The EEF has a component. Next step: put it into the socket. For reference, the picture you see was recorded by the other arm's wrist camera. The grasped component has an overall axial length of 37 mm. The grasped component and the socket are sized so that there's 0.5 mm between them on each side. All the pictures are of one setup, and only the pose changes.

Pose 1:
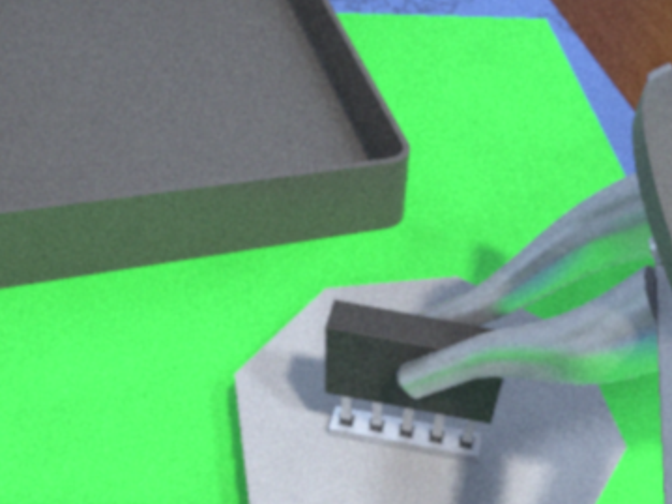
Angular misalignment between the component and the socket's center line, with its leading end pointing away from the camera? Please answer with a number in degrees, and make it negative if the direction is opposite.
0.0
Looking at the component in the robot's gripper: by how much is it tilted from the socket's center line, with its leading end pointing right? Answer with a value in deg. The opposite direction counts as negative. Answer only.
0.0
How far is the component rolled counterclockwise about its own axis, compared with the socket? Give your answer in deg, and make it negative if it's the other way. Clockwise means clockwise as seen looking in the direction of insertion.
0.0
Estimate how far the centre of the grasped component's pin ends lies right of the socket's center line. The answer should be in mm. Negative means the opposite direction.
0
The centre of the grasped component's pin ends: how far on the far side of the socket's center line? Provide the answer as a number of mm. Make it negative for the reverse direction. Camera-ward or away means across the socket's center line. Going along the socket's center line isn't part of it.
0
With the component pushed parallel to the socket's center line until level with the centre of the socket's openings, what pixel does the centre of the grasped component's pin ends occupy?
(406, 430)

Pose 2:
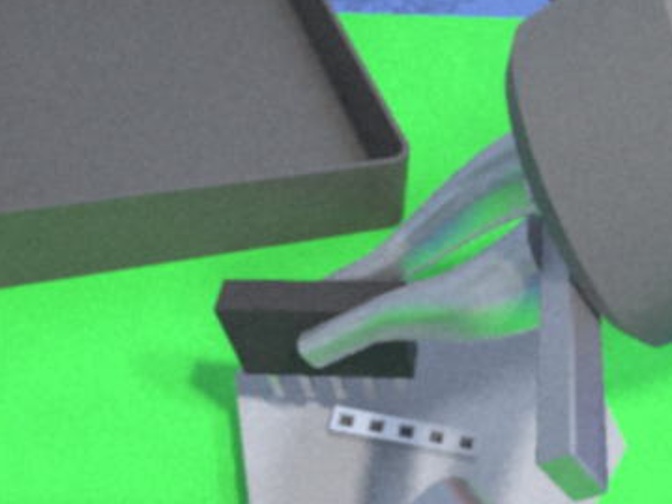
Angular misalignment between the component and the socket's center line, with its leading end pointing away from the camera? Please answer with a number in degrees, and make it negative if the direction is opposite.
3.1
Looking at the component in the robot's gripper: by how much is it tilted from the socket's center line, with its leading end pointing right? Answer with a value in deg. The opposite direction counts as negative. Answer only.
11.5
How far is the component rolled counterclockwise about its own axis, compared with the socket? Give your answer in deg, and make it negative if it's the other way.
2.8
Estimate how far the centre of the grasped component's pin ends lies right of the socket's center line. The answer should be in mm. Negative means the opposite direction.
-17
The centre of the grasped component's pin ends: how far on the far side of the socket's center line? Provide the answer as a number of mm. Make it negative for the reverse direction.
4
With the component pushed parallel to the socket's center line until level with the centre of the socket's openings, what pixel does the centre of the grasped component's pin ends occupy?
(342, 415)

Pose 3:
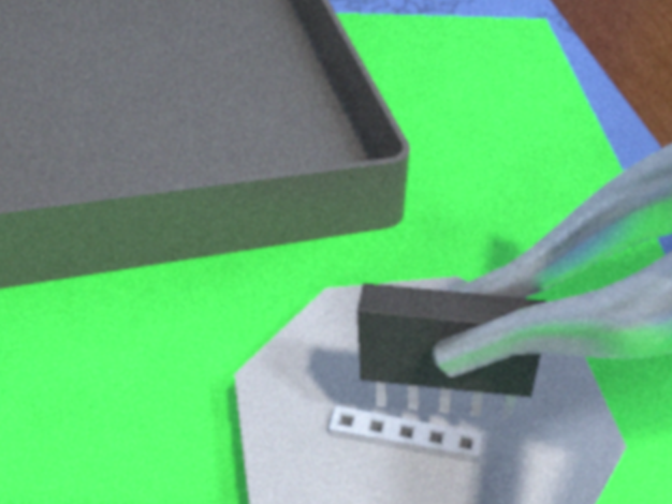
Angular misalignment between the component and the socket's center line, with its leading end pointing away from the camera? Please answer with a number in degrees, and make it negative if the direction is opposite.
0.0
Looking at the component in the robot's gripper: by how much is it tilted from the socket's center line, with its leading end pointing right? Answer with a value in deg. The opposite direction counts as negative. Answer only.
3.7
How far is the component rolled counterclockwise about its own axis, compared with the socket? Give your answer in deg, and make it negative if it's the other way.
3.3
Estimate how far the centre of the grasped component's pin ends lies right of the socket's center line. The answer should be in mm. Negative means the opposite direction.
9
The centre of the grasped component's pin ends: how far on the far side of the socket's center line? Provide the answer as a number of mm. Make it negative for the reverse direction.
2
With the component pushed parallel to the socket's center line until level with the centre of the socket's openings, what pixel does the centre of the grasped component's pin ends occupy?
(440, 429)

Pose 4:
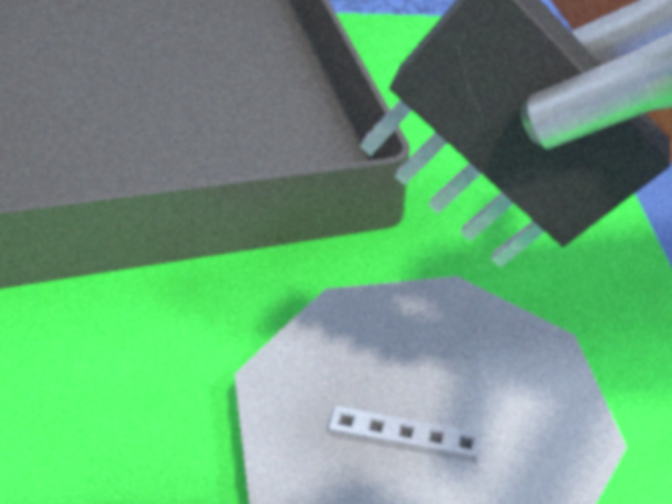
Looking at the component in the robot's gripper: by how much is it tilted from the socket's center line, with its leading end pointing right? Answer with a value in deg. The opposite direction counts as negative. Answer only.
-33.9
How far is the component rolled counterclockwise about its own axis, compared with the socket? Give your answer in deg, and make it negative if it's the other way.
-3.6
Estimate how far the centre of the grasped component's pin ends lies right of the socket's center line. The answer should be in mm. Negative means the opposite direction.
0
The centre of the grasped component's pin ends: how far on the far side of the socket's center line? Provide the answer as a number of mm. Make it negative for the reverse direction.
-2
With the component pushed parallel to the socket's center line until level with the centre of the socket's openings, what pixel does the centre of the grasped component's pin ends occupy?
(404, 438)

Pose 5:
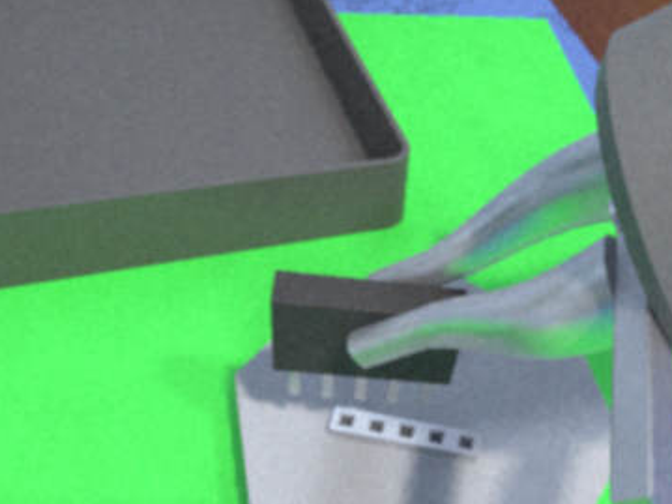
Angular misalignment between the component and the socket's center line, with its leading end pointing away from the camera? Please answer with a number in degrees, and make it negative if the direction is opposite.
2.5
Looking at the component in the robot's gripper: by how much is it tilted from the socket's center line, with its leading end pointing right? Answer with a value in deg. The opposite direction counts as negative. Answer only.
-2.3
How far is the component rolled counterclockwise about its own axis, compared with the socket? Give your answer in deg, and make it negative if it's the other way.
9.1
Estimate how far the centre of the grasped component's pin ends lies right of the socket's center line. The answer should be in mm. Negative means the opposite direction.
-13
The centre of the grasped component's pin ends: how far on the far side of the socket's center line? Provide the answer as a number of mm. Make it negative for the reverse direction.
1
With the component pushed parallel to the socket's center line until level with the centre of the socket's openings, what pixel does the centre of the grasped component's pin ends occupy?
(358, 424)
